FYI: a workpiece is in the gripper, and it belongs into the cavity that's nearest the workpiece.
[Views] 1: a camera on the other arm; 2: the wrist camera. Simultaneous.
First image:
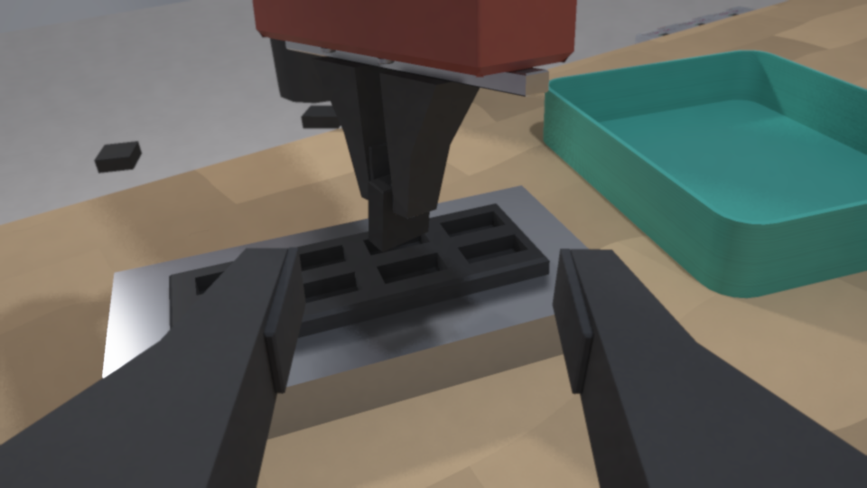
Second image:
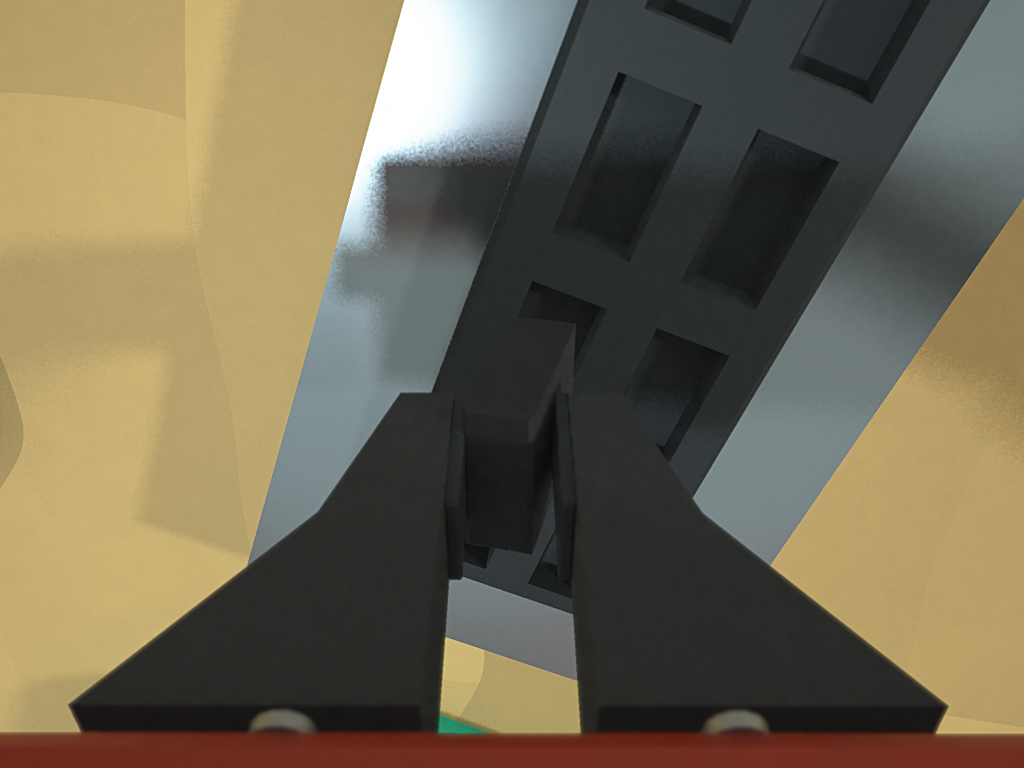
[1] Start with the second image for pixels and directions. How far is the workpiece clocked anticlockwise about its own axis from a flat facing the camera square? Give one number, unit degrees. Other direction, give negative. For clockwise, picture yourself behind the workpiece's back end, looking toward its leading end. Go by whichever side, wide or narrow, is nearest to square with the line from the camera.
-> 19.8
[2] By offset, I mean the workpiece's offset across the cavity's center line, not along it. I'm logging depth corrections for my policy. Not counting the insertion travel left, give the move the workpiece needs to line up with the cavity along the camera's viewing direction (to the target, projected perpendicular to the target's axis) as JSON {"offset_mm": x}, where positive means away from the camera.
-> {"offset_mm": 4.2}
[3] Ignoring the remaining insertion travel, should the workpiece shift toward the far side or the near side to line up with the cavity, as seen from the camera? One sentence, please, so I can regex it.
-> It should shift toward the far side.
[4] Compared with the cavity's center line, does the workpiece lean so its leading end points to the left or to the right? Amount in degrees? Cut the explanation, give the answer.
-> Right, 9.2 deg
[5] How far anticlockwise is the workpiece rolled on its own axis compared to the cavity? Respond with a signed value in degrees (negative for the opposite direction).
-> 19.7
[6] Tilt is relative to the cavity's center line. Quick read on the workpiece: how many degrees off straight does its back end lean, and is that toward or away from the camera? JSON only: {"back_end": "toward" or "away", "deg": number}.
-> {"back_end": "away", "deg": 1.6}
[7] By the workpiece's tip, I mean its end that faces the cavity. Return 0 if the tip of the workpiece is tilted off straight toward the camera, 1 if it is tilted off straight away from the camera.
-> 0
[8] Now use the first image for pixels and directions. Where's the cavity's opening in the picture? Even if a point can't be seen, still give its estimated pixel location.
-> (412,267)
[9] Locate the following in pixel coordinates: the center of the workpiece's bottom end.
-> (398,236)
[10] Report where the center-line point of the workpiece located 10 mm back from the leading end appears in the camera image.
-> (399,215)
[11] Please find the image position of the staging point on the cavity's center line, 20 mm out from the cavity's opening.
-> (408,223)
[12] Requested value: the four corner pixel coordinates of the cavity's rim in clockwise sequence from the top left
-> (376,266), (437,252), (448,268), (385,284)
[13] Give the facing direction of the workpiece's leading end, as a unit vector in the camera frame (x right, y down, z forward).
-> [-0.06, 0.78, 0.62]
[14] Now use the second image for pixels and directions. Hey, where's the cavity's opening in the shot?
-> (541,359)
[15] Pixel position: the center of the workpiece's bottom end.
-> (544,382)
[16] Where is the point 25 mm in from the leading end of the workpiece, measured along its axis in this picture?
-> (501,476)
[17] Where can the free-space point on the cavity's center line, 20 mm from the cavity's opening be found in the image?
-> (533,421)
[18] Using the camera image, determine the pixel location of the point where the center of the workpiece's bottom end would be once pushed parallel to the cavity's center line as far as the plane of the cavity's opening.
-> (549,338)
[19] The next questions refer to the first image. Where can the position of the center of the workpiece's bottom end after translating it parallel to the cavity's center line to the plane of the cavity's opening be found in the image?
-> (401,270)
